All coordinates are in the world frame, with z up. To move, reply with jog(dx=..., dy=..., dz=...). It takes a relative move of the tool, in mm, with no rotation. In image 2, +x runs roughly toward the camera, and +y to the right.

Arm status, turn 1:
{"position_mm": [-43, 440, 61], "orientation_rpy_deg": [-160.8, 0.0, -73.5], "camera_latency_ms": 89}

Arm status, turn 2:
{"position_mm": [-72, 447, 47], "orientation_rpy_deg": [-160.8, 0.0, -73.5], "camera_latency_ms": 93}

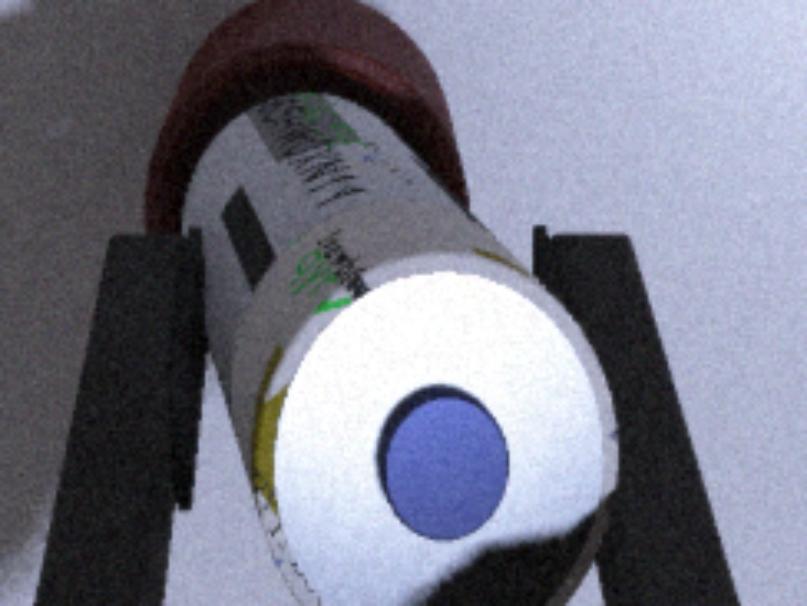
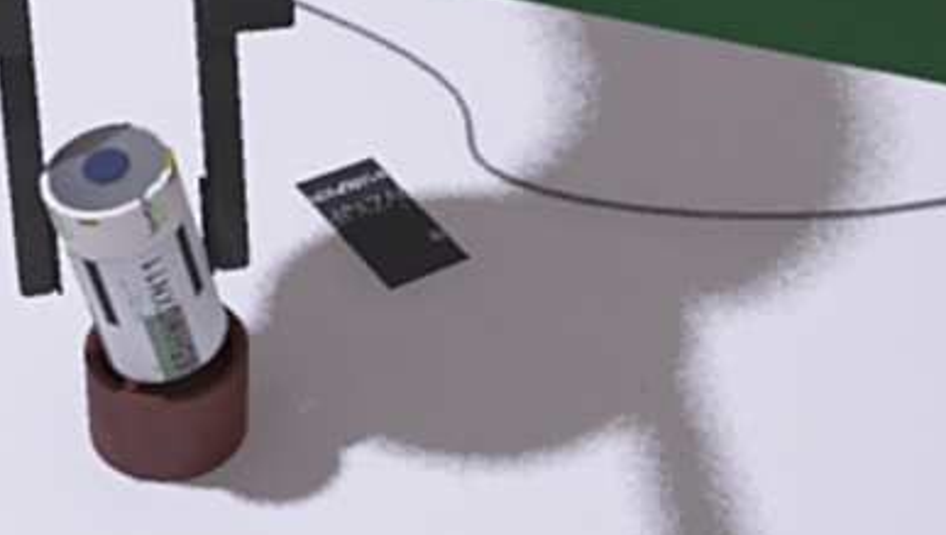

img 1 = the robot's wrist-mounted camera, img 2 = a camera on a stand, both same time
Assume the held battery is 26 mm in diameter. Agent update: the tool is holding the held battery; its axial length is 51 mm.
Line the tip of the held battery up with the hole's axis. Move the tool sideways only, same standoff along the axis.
jog(dx=0, dy=0, dz=0)

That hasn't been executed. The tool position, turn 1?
[-43, 440, 61]
